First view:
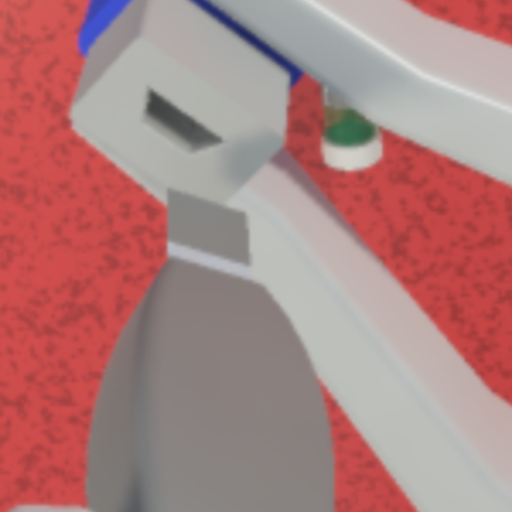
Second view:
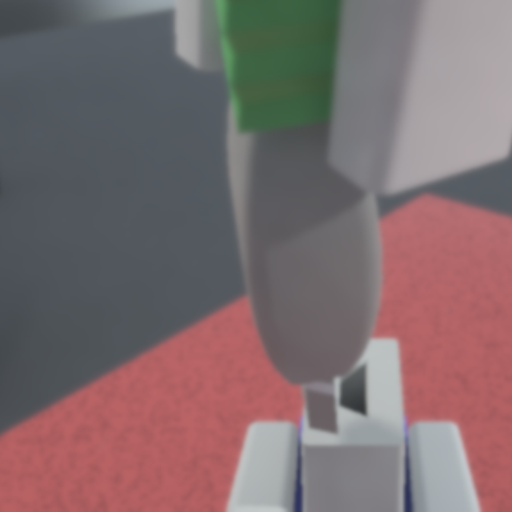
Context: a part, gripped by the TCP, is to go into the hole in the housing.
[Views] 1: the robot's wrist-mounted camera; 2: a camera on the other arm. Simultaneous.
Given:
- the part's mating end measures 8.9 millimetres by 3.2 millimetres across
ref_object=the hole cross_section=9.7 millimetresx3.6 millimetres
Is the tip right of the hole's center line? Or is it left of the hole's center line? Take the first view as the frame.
right

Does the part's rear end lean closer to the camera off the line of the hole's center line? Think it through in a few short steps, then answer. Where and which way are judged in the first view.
If it were straight, the part would be seen about 37° from end-on
It's seen about 44° from end-on
Its rear end leans 44 - 37 = 7° farther from the camera, so its tip points closer to the camera
Answer: no

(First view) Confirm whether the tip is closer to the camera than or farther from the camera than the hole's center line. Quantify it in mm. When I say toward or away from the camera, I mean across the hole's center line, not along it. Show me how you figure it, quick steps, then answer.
The first view: tip at (200, 210), hole at (176, 128)
The second view: tip at (318, 406), hole at (353, 387)
Let g be the gap along the axis, d the offset away from the first view's camera, and s the offset to the right in the first view
s ≈ 3.8 mm
In the first view it looks 7.5 mm out along the axis: 0.56 g + 0.83 d - 0.02 s = 7.5
In the second view it looks -2.2 mm out along the axis: 0.73 g - 0.34 d - 0.59 s = -2.2
Solving: g = 3.3 mm, d = 6.9 mm
Answer: farther, 6.9 mm

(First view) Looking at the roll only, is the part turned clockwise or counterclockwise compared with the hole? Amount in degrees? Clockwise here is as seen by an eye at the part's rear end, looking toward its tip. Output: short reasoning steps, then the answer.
Across its tip, its midline runs from (162, 198) to (238, 222)
Matched to the hole, that would run from (167, 192) to (233, 227)
So it's rolled about 12° counterclockwise
Answer: counterclockwise, 12°

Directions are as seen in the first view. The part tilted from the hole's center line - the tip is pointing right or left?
left

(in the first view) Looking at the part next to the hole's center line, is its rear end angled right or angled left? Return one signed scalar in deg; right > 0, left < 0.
+8
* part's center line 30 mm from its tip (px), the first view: (209, 462)
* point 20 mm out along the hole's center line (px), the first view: (152, 253)
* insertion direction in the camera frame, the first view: [0.07, -0.42, 0.90]
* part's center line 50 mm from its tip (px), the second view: (286, 45)
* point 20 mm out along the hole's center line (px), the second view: (353, 257)
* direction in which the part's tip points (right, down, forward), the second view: [0.03, 0.85, 0.53]
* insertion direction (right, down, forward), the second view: [0.00, 0.93, 0.38]
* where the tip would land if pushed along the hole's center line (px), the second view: (318, 427)
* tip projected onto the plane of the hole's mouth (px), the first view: (203, 191)

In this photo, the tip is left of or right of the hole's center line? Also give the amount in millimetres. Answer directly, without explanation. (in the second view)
left, 4.4 mm
